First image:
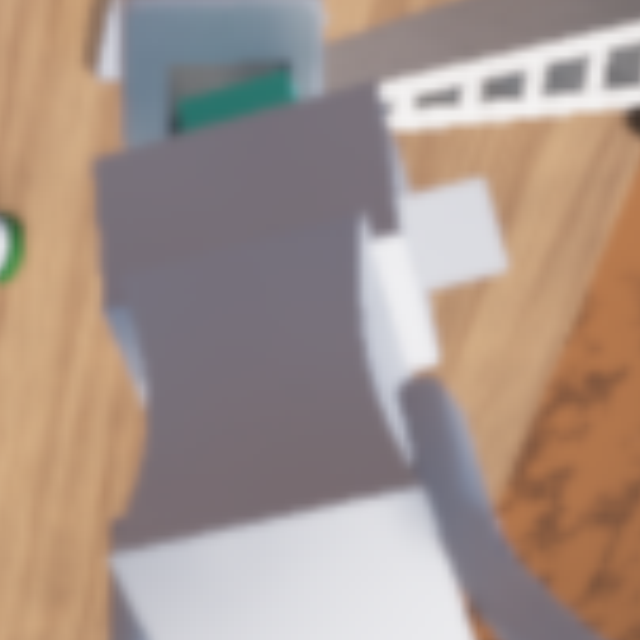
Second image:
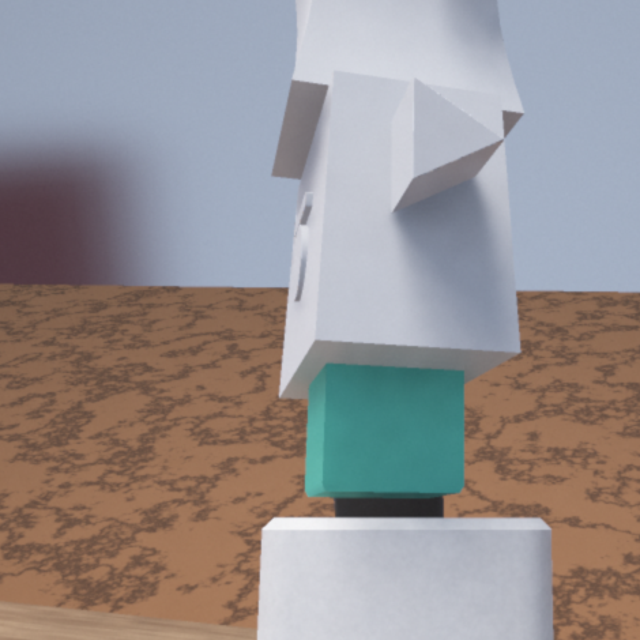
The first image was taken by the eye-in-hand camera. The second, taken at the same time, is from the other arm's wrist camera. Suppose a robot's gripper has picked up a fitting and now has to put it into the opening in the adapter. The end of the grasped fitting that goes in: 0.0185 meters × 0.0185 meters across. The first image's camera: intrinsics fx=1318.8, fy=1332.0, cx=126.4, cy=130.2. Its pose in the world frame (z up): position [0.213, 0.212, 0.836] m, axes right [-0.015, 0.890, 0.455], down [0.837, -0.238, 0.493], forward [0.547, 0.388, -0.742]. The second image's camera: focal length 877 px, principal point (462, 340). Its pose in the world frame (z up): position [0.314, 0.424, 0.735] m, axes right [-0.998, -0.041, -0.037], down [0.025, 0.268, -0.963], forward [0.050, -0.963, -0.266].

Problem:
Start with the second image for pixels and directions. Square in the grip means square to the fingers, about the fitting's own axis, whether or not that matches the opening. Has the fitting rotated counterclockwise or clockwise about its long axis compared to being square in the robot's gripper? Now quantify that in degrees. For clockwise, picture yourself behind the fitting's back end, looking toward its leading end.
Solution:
Clockwise, 15 deg
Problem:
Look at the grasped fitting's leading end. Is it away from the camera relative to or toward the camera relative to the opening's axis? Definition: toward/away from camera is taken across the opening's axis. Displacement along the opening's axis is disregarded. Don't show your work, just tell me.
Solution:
Toward
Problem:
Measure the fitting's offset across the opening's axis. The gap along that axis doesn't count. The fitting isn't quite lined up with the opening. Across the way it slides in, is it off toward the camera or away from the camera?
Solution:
toward
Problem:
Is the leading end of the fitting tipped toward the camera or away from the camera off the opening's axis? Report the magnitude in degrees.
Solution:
Toward, 1 deg
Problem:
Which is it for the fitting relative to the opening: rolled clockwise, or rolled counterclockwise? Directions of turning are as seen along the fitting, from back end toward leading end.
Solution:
Counterclockwise
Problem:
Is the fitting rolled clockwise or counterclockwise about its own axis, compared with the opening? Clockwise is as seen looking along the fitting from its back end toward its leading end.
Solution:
Counterclockwise
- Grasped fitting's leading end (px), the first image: (248, 128)
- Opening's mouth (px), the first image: (228, 116)
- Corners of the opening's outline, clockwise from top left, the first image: (166, 64), (291, 60), (287, 164), (169, 168)
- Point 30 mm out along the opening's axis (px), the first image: (242, 223)
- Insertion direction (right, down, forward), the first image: [0.00, -0.53, 0.84]
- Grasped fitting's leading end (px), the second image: (380, 495)
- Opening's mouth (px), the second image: (386, 517)
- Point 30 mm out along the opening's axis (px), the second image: (389, 309)
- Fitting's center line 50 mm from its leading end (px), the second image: (387, 156)
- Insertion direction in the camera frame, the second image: [0.00, 0.98, -0.20]
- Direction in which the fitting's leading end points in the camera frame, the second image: [0.00, 0.98, -0.22]
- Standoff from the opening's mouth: 3.1 mm
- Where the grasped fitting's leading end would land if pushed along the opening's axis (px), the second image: (379, 517)
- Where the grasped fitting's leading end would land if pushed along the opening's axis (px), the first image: (247, 118)
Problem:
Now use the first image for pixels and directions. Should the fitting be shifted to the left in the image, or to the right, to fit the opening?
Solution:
It should be shifted to the left.
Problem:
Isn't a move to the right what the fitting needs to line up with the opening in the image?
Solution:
No
